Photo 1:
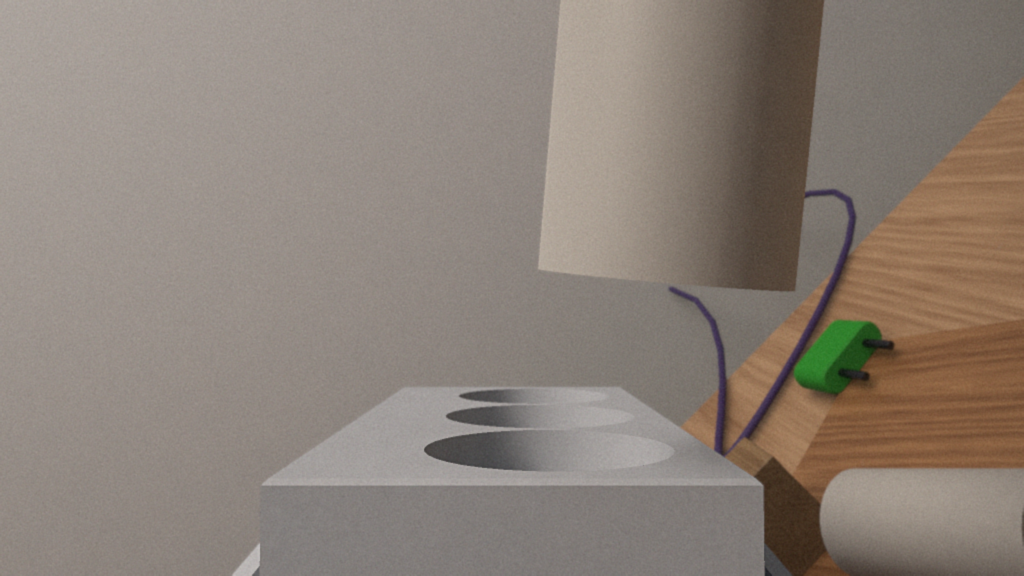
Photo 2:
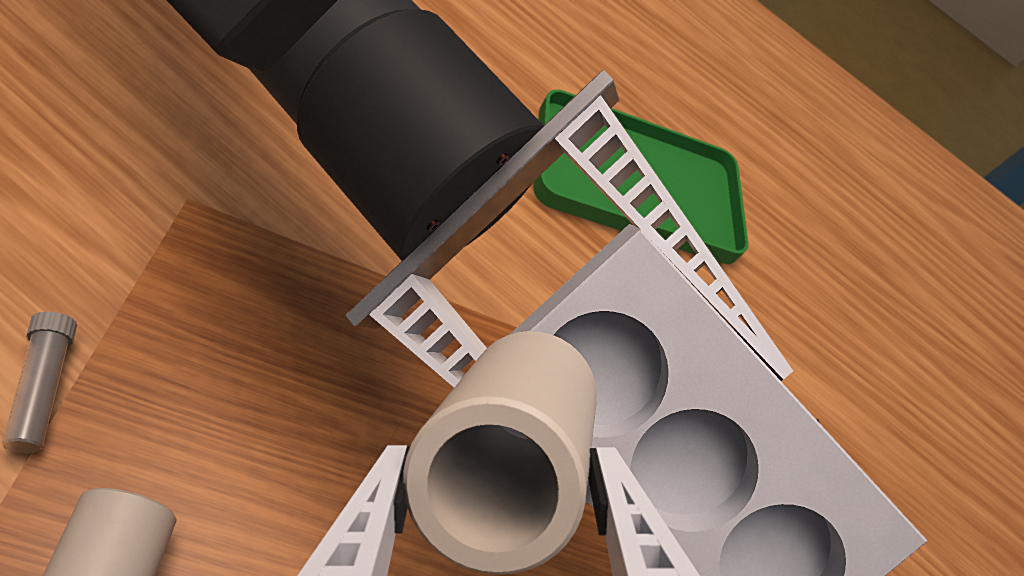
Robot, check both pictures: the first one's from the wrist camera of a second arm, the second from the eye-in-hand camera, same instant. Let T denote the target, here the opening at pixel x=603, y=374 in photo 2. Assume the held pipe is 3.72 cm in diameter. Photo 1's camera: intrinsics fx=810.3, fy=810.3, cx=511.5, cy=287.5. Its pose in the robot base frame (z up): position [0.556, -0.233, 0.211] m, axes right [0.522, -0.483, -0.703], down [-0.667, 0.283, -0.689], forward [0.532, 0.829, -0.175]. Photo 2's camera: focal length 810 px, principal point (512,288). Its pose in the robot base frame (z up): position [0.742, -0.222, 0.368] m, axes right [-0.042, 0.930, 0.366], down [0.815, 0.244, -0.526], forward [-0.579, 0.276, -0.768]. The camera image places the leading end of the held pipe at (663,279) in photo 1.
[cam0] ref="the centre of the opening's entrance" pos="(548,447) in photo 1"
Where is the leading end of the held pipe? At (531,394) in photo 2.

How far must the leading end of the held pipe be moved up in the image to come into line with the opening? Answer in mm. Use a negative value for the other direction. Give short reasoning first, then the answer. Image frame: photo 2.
Tip at (531,394), opening at (603,374)
Gap along the axis ≈ 27.5 mm
Pushed straight in, it lands at (531,372)
Its miss has a component of 2.6 px up in the image
Scale that way ≈ 3.05 px/mm
Offset = 2.6 / 3.05 = 0.9 mm
Answer: -0.9
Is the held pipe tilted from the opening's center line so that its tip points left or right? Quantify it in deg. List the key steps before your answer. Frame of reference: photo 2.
Tip at (531,394)
50 mm back along its center line: (507,452)
If it were straight, that would be at (533,453)
The difference has a component of 25.9 px left
At about 4.43 px/mm, that's 25.9 / 4.43 = 5.8 mm
Its rear end leans asin(5.8 / 50) = 7° that way, so its tip points right
Answer: 7° right
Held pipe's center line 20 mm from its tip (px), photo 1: (675,143)
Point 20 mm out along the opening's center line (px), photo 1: (548,327)
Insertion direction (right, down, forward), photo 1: [0.00, 1.00, -0.03]
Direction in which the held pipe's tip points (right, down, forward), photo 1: [-0.08, 1.00, 0.05]
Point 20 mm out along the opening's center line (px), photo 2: (610,391)
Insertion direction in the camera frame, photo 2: [0.02, -0.14, 0.99]
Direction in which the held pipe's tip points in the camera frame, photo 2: [0.13, -0.13, 0.98]
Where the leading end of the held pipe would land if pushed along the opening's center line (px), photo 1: (664,465)
